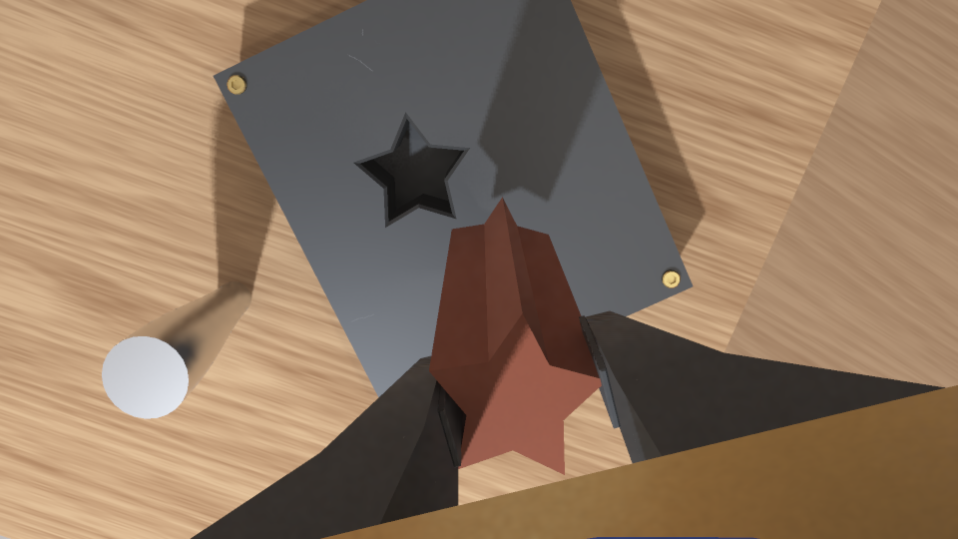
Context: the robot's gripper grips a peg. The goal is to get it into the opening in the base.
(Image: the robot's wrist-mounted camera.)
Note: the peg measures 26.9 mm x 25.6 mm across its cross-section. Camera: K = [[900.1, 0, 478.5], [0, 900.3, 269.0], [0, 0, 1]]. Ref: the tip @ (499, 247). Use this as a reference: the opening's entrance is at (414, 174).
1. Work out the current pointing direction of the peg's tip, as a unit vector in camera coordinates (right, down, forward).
[0.00, -0.23, 0.97]
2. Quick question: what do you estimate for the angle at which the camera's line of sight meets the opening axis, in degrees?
7°
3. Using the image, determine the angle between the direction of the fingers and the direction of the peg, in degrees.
0°
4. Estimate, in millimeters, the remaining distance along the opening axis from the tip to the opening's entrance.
Unclear when looking along the axis: about 10 to 39 mm. A side view would help.
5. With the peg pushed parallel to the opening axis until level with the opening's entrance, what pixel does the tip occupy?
(496, 229)
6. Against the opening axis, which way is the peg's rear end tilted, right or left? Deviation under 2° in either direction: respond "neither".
neither
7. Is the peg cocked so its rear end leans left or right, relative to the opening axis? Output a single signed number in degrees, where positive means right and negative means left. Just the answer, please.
0
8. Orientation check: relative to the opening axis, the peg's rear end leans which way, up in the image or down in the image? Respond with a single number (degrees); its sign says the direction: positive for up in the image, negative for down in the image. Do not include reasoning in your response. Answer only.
-1
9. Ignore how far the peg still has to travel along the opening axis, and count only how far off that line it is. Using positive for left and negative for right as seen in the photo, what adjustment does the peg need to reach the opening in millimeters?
+25.4 mm
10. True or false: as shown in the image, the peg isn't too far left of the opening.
True
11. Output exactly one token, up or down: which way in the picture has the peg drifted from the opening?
down
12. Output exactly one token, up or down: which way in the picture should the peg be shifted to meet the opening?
up
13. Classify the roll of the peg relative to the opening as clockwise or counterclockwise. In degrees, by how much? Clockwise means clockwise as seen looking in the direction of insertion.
Clockwise, 10°
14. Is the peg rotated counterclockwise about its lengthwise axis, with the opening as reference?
No
